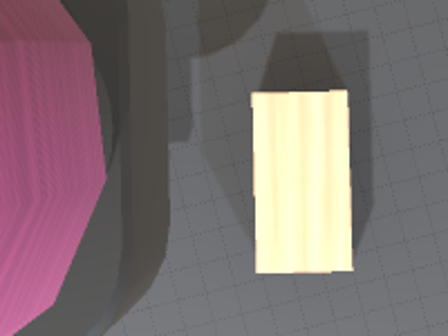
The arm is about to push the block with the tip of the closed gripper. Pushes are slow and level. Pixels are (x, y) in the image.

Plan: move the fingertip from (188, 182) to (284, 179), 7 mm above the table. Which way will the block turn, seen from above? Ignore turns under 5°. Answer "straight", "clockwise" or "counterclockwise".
straight
